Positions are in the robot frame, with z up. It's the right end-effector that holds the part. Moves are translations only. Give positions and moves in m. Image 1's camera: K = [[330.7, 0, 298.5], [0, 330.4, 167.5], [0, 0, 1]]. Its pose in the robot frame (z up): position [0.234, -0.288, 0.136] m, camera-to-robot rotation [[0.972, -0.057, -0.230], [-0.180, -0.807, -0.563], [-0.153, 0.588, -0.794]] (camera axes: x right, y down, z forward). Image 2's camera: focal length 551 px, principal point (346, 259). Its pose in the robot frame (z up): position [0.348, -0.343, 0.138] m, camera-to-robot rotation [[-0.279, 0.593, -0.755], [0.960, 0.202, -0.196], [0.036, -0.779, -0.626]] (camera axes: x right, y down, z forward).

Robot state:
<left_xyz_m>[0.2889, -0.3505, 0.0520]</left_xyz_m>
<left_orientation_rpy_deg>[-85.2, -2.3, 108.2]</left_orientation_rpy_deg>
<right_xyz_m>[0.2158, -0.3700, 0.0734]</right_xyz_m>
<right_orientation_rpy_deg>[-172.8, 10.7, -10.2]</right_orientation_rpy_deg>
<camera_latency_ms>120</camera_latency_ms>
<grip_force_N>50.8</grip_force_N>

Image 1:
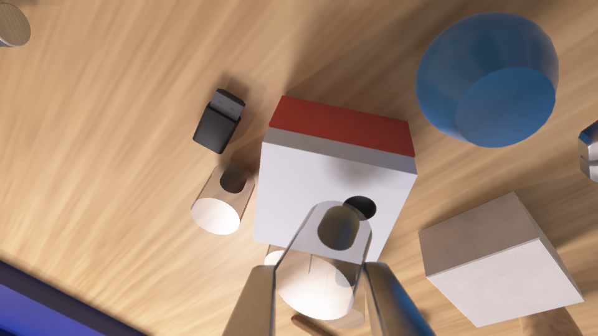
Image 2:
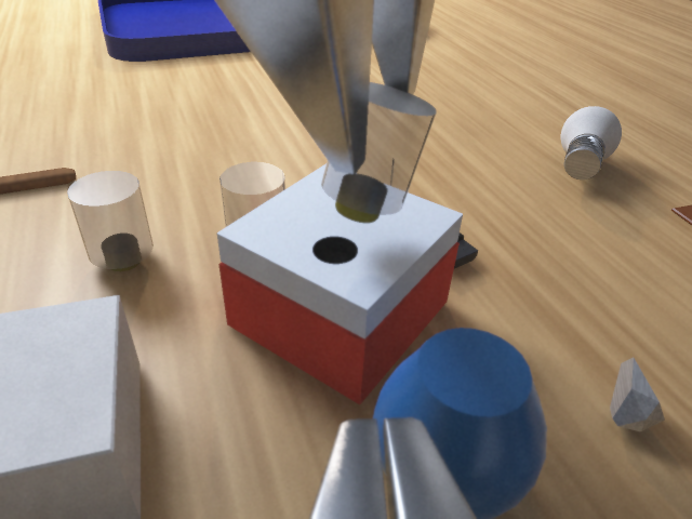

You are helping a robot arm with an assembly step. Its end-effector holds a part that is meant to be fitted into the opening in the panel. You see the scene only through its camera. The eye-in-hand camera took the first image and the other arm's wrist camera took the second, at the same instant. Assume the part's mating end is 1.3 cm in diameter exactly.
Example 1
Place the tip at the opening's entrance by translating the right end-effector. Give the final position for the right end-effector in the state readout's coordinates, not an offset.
[0.2214, -0.3744, 0.0628]
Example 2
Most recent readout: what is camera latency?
120 ms
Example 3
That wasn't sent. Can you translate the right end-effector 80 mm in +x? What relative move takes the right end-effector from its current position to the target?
[0.0800, 0.0000, 0.0000]
